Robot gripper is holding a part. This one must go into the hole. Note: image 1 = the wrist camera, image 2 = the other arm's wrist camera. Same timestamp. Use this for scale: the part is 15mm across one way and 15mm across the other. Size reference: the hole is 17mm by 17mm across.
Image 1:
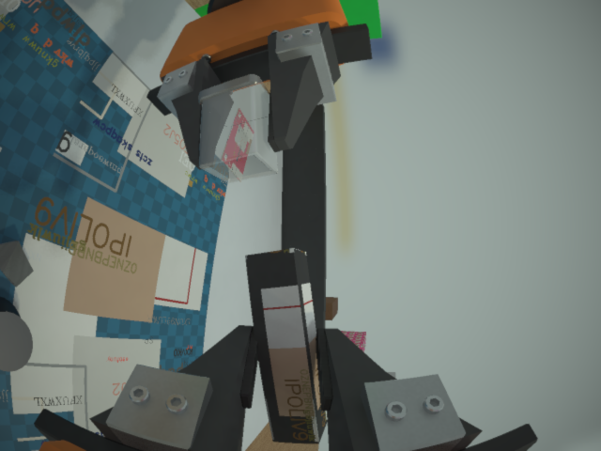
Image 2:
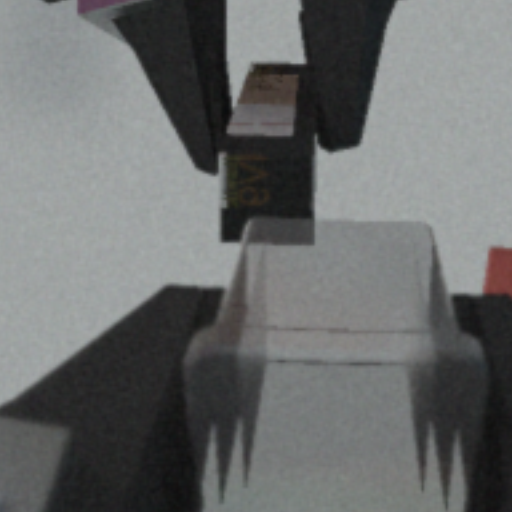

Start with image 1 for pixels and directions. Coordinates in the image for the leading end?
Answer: x=277, y=253
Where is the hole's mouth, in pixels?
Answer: x=240, y=170
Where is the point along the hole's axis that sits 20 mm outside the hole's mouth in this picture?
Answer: x=242, y=226
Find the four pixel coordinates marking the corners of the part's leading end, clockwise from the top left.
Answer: x=245, y=255, x=293, y=248, x=305, y=251, x=264, y=257
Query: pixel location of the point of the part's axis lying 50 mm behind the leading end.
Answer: x=297, y=403
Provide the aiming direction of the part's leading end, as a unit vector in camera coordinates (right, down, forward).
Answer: [-0.12, -0.97, 0.20]
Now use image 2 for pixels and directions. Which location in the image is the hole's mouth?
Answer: x=337, y=300
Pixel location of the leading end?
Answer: x=266, y=202
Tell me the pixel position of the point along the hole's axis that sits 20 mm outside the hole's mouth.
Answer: x=339, y=233
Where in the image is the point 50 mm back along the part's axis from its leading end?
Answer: x=281, y=108
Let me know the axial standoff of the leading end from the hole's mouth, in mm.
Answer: 30.0 mm
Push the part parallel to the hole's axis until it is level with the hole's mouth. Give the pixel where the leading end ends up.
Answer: x=242, y=294
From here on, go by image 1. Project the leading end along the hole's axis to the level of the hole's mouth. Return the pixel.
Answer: x=270, y=163
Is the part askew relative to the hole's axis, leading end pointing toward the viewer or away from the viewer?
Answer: Away
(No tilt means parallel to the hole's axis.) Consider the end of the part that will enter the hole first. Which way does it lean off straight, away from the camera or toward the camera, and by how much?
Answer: Away from the camera, 3°
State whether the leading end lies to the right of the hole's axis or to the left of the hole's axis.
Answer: Right
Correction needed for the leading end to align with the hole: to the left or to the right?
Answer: Left
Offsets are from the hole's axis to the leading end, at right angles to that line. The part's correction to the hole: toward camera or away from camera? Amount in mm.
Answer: Away from camera, 4.6 mm.
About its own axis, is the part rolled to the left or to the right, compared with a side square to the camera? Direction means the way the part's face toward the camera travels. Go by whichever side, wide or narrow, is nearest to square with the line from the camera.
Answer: Left
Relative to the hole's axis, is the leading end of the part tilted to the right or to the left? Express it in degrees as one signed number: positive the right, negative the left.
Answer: -1
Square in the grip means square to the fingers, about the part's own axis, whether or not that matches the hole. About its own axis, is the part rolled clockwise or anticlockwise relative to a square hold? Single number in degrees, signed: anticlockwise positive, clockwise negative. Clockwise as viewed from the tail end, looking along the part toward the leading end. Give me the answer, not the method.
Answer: +17
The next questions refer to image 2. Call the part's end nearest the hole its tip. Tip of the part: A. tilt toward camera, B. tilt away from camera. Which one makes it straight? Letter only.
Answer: A
